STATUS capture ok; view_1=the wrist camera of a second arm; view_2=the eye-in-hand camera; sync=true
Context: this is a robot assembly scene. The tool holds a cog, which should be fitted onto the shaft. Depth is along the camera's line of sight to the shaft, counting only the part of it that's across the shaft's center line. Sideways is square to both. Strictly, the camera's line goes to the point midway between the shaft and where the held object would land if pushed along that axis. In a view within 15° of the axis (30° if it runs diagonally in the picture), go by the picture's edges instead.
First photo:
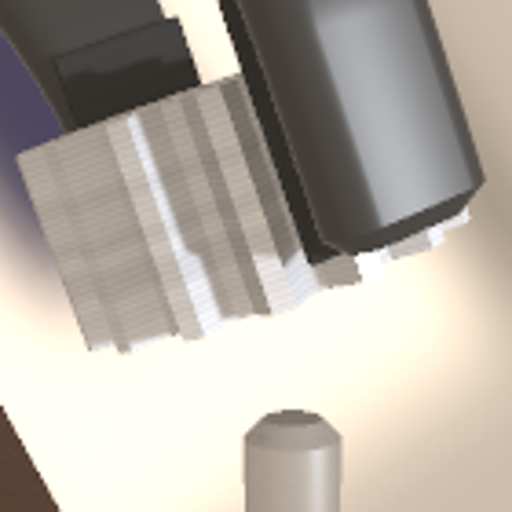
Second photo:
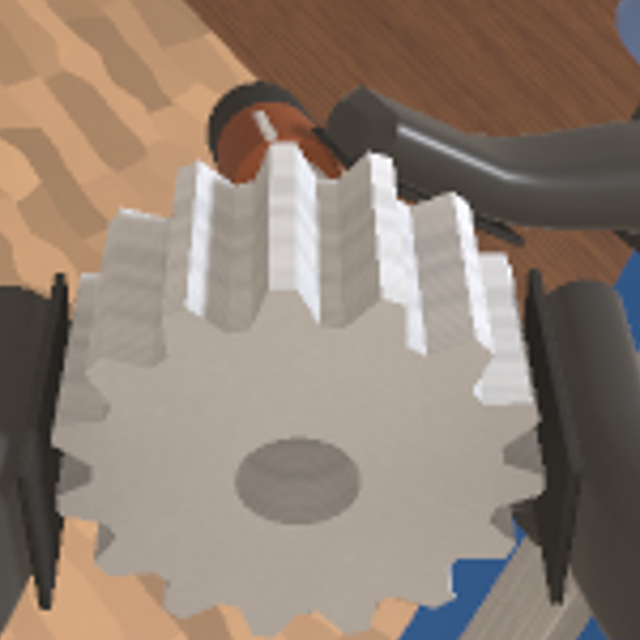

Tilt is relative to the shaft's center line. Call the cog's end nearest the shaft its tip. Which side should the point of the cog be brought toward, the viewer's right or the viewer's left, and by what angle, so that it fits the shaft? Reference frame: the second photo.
The viewer's left, 15°
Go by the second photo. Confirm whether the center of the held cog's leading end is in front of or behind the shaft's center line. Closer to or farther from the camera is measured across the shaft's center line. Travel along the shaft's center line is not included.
In front
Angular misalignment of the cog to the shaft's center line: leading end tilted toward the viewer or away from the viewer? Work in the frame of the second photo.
Toward
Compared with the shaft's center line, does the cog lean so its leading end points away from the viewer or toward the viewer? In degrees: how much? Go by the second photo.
Toward, 12 degrees
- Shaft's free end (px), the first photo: (292, 418)
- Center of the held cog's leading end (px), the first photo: (276, 274)
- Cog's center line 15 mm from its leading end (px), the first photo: (225, 129)
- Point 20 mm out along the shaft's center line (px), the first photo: (292, 207)
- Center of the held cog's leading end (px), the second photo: (296, 328)
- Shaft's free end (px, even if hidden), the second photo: (340, 290)
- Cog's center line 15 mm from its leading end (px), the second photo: (297, 444)
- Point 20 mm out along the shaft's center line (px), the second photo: (384, 373)
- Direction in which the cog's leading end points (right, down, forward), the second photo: [-0.01, -0.44, 0.90]
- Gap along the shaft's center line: 1.26 cm
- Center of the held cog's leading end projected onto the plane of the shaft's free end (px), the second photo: (275, 278)
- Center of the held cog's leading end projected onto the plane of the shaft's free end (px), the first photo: (276, 399)
